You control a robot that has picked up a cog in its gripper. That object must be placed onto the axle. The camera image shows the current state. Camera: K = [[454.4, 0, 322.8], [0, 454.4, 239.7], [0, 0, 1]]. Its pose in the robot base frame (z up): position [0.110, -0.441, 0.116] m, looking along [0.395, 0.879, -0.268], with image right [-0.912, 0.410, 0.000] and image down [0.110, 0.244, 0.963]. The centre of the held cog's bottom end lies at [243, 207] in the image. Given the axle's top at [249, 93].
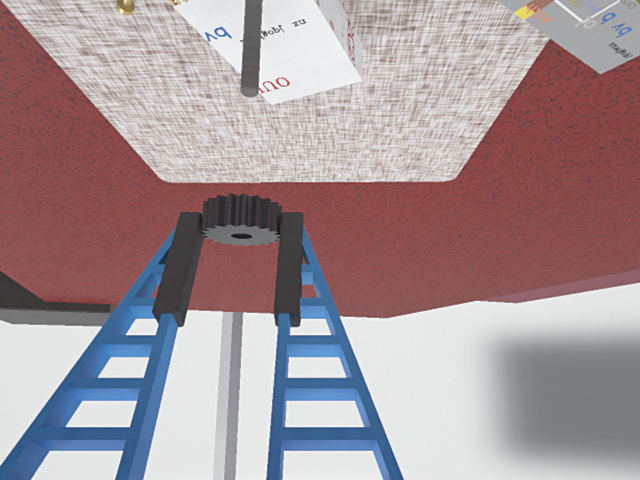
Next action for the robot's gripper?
It's lined up and straight, so slide it straight on.

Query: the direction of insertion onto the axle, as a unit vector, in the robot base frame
[0.00, 0.00, -1.00]

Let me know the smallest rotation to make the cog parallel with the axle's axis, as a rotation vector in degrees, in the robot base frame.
[0, 0, 0]

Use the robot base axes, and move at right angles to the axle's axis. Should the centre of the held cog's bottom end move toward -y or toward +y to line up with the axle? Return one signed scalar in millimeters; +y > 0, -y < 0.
0
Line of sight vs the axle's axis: 57 degrees
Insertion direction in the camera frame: [0.00, -0.96, 0.27]
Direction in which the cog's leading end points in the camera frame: [0.00, -0.97, 0.26]
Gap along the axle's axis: 44 mm
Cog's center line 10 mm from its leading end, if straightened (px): [241, 236]
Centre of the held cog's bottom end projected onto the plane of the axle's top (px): [248, 93]
